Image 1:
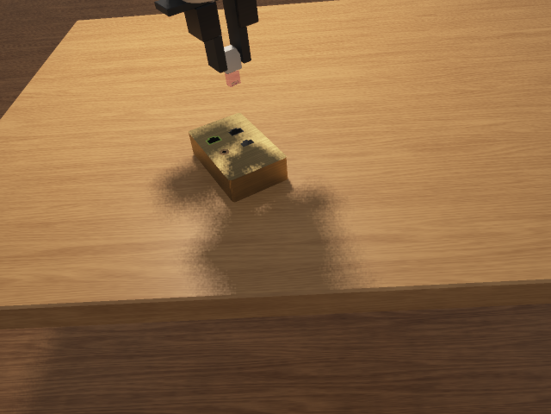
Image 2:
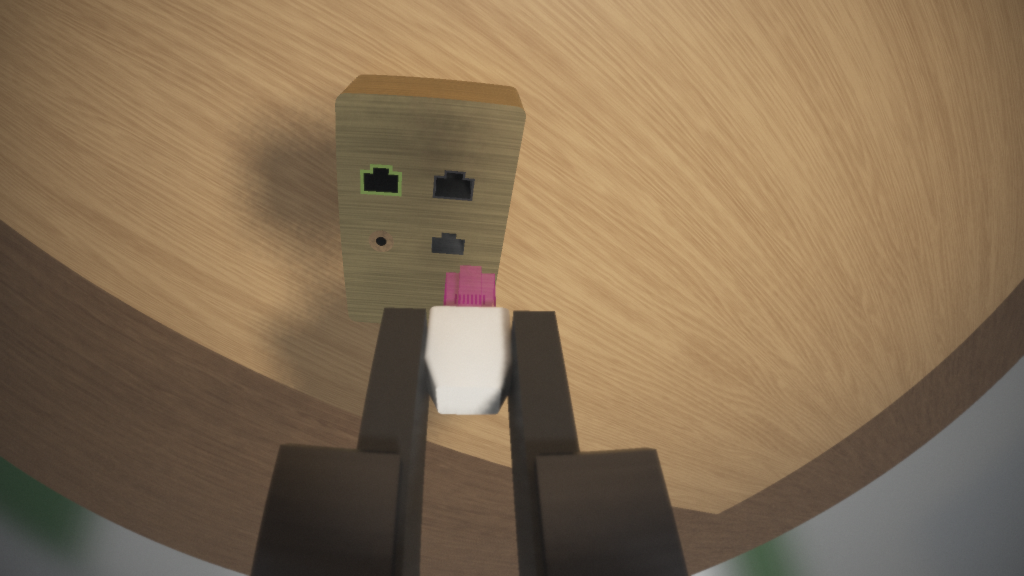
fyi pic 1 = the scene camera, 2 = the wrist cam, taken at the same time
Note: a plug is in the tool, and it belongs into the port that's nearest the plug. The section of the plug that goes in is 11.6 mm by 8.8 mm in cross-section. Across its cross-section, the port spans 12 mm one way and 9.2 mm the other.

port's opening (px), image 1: (236, 131)
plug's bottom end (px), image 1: (233, 83)
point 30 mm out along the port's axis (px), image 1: (232, 105)
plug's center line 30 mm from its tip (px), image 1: (228, 53)
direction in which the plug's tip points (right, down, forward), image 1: [0.09, 0.73, 0.68]
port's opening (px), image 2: (453, 188)
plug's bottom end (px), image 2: (470, 283)
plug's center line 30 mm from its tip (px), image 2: (468, 380)
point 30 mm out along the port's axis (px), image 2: (450, 237)
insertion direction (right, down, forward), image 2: [-0.08, -0.64, 0.76]
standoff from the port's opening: 51 mm
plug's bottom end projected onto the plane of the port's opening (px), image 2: (469, 187)
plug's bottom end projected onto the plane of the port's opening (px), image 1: (240, 129)
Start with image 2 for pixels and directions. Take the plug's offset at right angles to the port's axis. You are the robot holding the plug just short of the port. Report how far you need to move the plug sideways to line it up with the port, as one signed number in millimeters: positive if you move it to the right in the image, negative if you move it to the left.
-6 mm
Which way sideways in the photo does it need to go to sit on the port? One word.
left
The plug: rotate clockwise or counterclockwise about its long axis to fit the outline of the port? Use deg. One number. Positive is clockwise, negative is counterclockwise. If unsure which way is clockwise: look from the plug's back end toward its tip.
5
